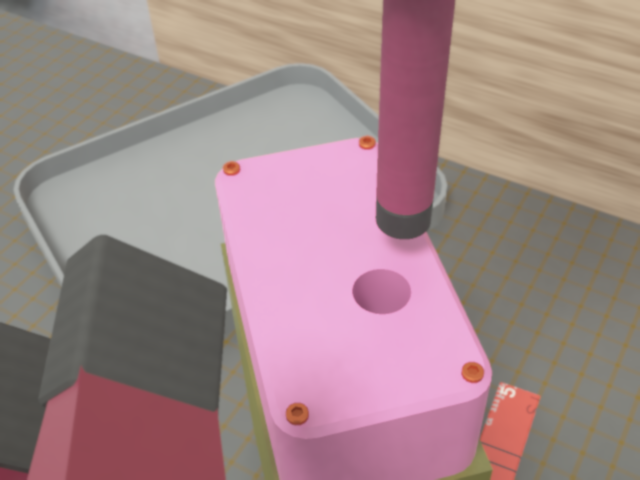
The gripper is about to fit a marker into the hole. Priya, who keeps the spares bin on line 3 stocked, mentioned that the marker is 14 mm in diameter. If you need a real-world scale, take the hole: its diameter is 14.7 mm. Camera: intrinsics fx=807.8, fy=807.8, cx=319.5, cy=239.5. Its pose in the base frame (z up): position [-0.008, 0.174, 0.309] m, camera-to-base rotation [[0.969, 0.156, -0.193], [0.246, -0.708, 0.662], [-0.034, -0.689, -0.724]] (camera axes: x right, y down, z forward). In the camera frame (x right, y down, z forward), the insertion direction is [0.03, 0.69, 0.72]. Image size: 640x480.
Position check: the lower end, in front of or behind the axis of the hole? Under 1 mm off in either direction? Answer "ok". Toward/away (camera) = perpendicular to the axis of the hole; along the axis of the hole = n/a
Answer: behind

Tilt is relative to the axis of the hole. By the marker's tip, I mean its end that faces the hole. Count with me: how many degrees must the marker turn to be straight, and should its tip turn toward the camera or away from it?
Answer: 2 degrees, toward the camera.

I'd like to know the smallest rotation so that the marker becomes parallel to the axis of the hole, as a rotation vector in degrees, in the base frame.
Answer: [-2, -1, 0]

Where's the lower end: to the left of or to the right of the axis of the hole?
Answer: right

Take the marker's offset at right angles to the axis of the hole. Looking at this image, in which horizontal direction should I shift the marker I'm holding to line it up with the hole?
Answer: To the left.

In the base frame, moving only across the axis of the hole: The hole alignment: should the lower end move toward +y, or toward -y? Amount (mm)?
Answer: 15.4 mm -y

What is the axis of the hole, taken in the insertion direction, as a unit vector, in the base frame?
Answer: [0.00, 0.00, -1.00]

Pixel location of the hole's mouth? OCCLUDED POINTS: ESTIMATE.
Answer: x=381, y=291

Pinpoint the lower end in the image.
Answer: x=402, y=221

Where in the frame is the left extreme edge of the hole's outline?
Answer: x=352, y=289

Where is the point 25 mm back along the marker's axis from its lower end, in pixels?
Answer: x=408, y=147

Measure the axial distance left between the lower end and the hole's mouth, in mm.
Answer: 9.9

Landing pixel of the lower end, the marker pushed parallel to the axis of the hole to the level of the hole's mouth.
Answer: x=401, y=248

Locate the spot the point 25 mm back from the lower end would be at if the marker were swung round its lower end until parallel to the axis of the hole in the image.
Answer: x=407, y=144
